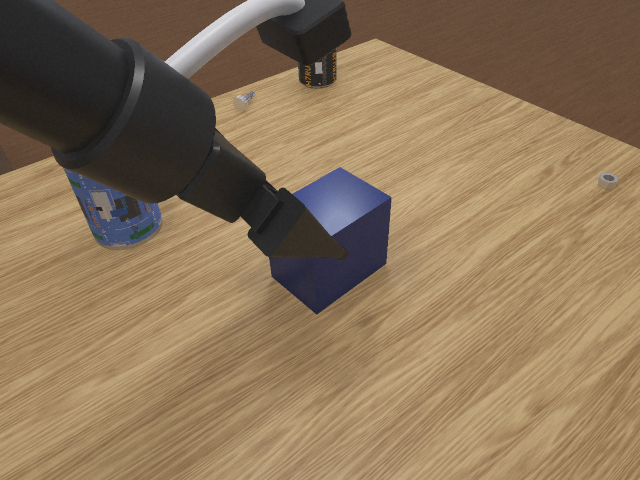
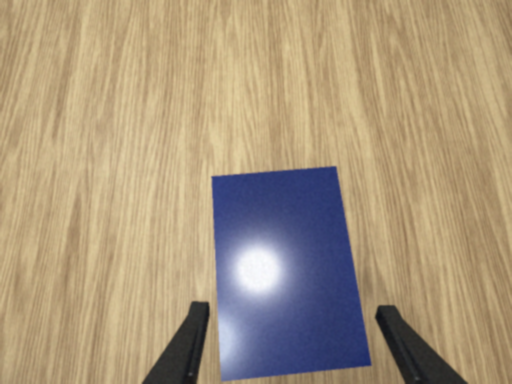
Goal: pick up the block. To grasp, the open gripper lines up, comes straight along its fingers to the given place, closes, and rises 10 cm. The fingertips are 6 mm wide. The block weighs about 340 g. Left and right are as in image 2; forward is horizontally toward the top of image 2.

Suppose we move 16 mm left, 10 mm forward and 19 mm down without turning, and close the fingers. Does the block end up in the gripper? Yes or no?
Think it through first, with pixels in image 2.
Open fingertips: (184, 281) and (326, 284)
Their height above the table: 47 mm
Way in: a finger hits the block at (350, 361).
Answer: No
